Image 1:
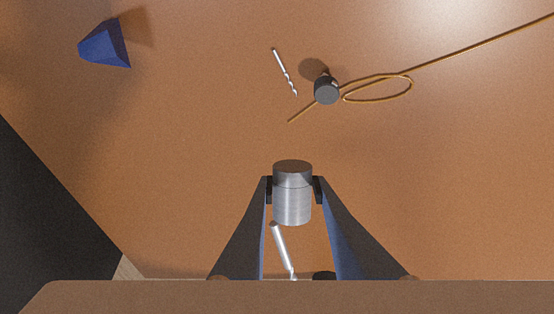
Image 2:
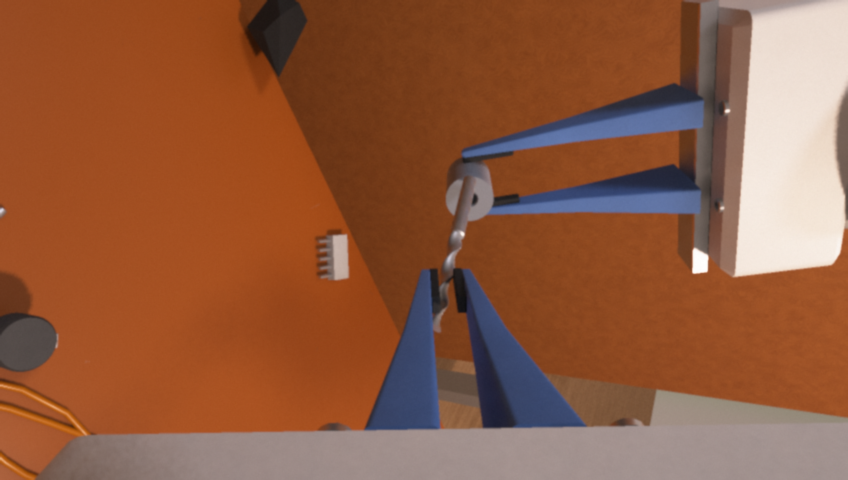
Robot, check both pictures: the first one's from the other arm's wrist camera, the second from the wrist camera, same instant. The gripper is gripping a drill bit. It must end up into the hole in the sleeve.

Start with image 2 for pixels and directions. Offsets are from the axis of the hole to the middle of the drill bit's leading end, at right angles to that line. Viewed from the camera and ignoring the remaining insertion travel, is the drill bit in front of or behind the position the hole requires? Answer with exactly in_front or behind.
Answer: in_front
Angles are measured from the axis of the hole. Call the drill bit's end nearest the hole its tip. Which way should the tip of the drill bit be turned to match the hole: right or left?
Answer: Left
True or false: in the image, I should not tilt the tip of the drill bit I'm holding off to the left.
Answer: False
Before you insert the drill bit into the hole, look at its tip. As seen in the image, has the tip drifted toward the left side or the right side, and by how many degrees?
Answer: The right side, 10 degrees
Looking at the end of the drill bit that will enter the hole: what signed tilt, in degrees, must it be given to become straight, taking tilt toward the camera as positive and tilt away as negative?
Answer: -16°
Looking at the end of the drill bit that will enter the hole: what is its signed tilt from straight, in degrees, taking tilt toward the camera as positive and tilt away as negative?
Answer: 16°
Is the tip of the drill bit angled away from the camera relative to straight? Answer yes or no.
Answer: no
